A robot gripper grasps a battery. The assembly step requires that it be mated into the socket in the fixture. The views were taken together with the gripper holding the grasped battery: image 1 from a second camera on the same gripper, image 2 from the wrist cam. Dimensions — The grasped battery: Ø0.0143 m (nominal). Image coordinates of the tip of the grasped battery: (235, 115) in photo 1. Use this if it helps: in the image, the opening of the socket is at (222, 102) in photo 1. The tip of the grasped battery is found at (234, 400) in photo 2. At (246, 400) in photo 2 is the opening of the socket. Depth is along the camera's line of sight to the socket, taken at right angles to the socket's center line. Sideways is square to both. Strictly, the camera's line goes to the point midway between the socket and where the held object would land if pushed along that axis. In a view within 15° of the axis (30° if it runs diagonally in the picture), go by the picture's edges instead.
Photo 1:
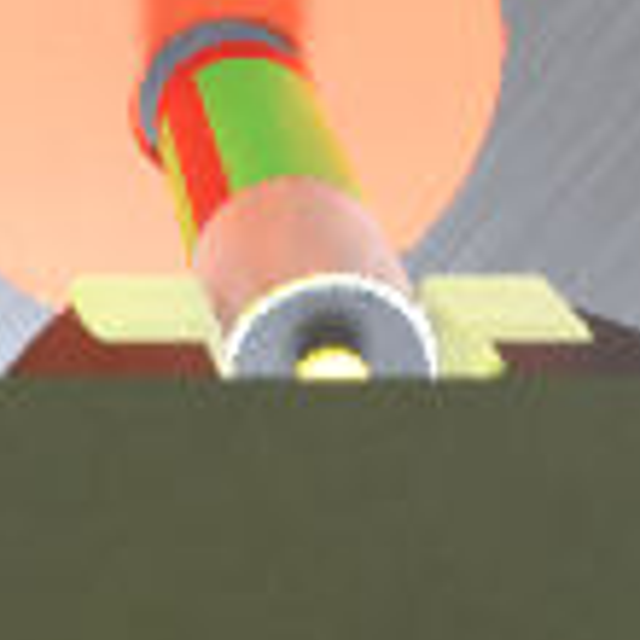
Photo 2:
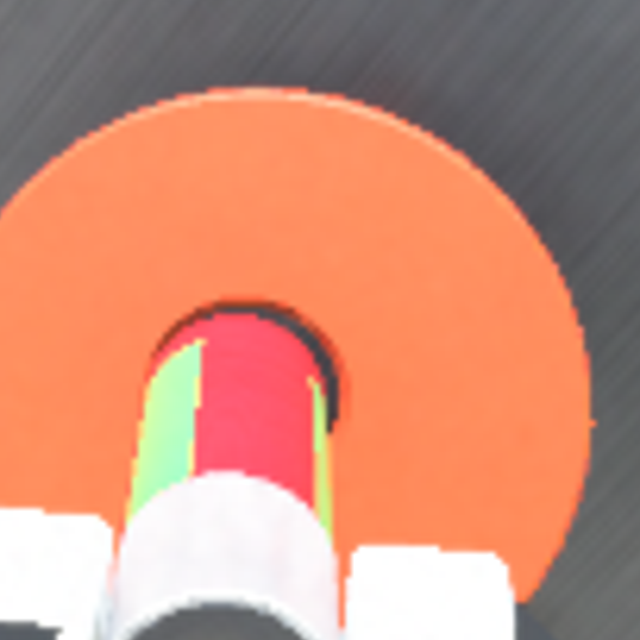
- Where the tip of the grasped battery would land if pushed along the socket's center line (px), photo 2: (237, 394)

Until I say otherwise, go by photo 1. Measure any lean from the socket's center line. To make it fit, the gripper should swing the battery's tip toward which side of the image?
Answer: Left

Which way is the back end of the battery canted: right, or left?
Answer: It's canted left.

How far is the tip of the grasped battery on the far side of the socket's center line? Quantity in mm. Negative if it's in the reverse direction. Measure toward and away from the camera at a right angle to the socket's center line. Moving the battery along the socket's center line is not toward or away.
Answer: 1
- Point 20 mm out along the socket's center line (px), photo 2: (220, 474)
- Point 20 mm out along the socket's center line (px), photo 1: (272, 204)

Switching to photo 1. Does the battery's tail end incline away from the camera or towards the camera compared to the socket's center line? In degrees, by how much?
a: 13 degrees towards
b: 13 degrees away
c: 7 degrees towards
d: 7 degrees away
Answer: c

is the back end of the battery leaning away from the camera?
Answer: no
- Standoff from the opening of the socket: 2 mm
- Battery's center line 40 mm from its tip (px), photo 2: (223, 626)
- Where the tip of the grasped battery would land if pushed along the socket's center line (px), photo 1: (230, 106)
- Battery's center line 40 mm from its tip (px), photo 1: (305, 311)

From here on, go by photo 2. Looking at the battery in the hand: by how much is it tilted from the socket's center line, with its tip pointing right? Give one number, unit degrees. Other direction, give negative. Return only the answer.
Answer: -6
